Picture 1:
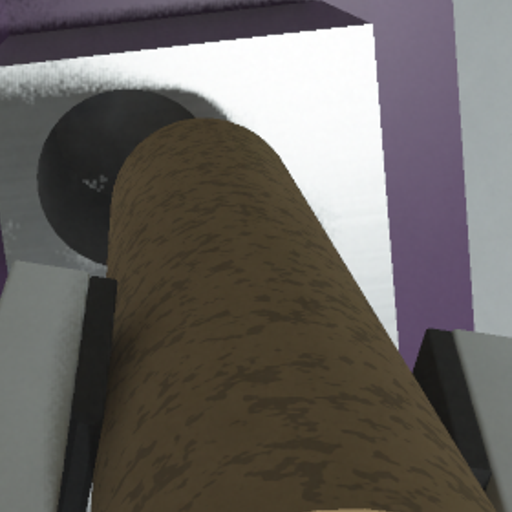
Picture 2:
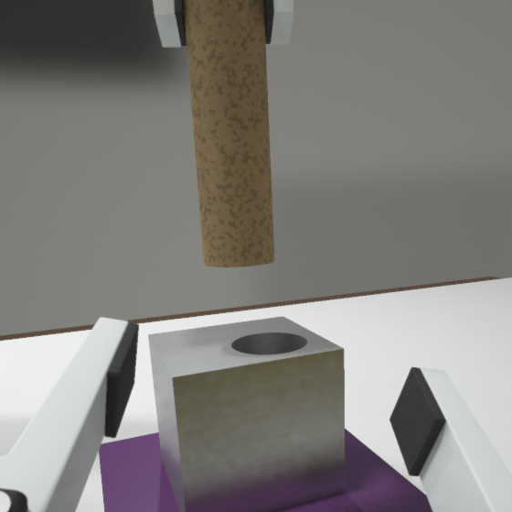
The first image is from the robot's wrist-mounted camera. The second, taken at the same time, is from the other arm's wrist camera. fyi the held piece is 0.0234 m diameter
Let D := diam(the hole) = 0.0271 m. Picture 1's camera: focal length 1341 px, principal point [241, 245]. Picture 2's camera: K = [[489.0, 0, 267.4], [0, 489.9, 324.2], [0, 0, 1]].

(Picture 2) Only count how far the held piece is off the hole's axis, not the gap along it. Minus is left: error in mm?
-8.8 mm

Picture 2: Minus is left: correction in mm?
8.8 mm

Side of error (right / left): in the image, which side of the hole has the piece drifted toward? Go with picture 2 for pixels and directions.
Left

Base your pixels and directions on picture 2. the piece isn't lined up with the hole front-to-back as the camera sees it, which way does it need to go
back, away from the camera

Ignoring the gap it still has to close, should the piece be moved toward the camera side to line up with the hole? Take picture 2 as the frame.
No
